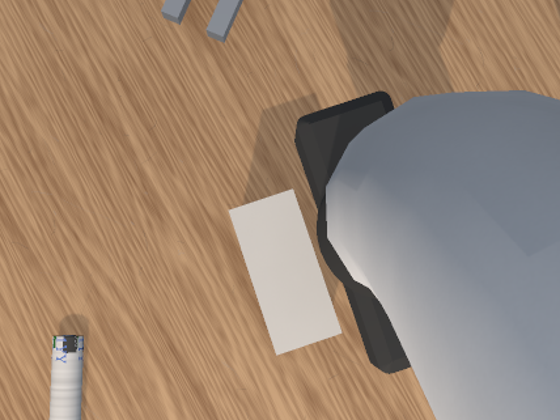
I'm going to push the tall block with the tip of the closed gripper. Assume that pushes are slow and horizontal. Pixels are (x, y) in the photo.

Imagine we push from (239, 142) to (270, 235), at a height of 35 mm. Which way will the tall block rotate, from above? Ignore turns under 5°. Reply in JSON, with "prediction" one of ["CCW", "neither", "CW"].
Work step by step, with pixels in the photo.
In the photo, it goes mostly down.
The center of mass is at (283, 274).
The push's line passes through the center of mass.
Pushing down, through the center of mass, slides it with almost no turn.
Answer: {"prediction": "neither"}
